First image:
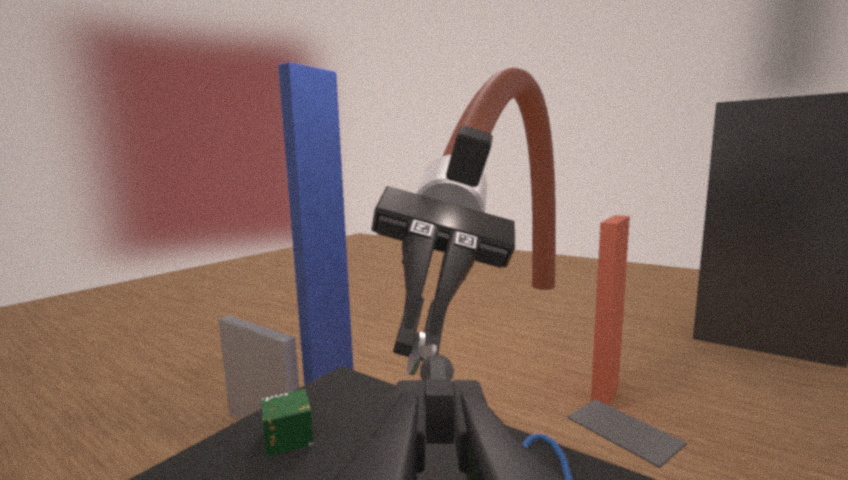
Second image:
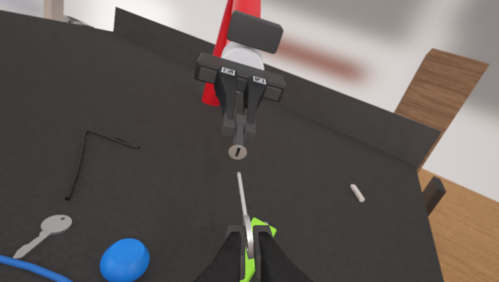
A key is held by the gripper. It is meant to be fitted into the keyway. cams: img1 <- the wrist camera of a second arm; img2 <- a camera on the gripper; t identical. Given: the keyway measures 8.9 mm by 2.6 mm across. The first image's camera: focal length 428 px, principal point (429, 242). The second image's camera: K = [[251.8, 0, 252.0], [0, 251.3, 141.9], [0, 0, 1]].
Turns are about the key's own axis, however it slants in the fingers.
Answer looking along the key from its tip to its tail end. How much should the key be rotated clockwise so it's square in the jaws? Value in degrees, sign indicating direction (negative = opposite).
1
